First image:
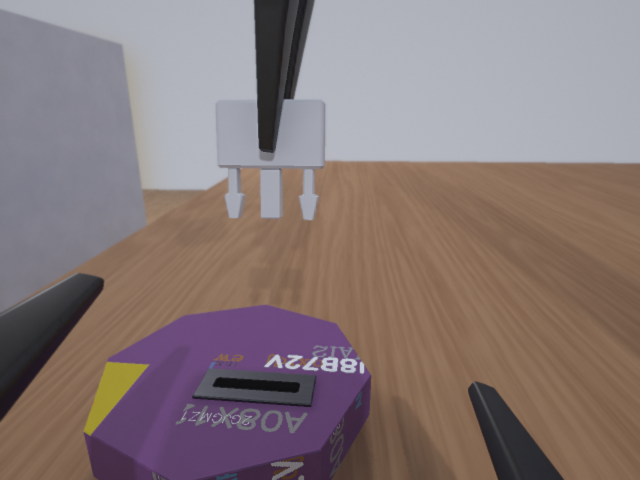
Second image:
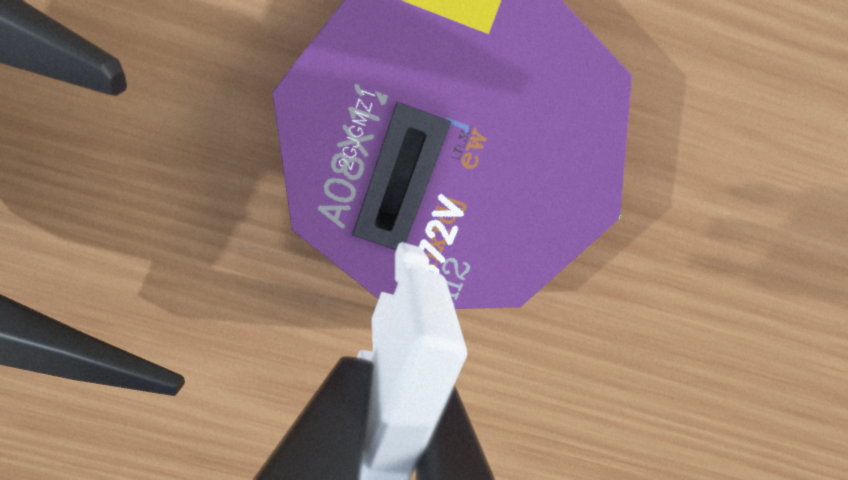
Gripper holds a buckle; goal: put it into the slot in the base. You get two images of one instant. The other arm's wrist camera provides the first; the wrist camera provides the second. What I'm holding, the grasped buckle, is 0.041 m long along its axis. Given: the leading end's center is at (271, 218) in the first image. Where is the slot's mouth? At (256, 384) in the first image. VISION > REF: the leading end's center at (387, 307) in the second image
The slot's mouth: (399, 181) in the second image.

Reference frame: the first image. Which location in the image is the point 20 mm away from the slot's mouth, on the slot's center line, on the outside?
(254, 341)
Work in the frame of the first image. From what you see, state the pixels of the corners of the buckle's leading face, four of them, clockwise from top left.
(228, 217), (233, 216), (314, 218), (312, 219)
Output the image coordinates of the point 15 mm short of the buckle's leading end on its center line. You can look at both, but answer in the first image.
(271, 176)
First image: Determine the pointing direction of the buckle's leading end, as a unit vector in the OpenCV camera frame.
[-0.01, 0.98, 0.17]
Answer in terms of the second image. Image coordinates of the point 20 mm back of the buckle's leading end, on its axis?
(392, 363)
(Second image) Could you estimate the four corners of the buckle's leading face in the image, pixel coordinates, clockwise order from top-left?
(399, 241), (422, 248), (377, 366), (355, 361)
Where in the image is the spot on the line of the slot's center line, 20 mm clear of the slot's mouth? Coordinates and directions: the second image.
(394, 199)
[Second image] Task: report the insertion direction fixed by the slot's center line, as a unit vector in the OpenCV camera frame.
[0.03, -0.36, 0.93]
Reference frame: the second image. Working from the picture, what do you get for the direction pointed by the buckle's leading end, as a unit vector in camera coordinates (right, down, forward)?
[-0.10, -0.40, 0.91]
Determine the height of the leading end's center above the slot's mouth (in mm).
68.6
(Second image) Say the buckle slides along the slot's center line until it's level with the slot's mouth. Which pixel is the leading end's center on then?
(406, 207)
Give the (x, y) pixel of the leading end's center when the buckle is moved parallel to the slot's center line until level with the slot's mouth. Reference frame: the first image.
(277, 378)
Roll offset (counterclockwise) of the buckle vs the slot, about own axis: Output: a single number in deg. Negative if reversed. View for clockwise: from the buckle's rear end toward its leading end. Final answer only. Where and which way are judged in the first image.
0.0
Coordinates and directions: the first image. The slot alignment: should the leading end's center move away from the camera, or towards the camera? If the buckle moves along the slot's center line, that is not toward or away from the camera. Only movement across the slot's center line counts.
Towards
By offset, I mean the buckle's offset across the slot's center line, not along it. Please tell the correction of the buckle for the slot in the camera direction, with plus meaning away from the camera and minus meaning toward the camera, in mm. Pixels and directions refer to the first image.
-3.0 mm
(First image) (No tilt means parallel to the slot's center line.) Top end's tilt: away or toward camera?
away
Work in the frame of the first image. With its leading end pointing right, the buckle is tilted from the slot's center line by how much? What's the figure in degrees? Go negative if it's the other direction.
-1.7
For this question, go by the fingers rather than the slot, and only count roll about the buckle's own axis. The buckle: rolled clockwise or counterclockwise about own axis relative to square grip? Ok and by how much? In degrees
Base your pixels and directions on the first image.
0.2 deg clockwise
